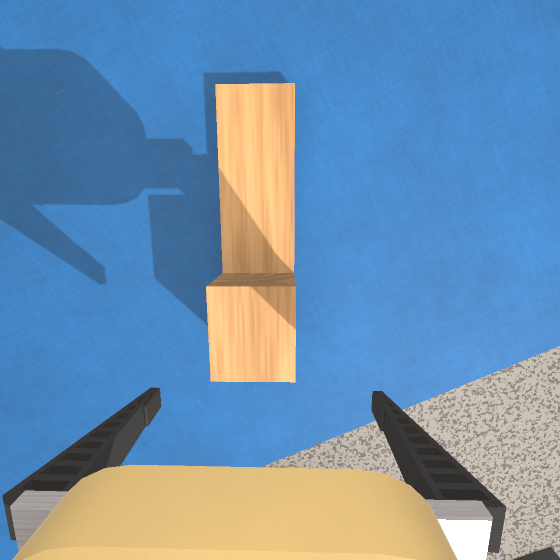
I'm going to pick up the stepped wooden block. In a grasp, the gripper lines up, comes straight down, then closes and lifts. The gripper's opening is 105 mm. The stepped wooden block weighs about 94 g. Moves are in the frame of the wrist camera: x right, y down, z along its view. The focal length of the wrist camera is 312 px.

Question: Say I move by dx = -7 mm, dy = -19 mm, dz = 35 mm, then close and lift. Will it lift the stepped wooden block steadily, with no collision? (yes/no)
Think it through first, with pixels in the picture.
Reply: Open fingertips: [170, 344] and [342, 346]
Their height above the table: 19 mm
Way in: clear.
The fingers overlap it by 31 mm from their tips.
Width at the pads: 43 mm
Once gripped, the pads press on it head-on.
Weight: about 94 g
Center of mass: [256, 279], 41 mm horizontally from the middle of where it's gripped
The pads can hold that.
Answer: yes
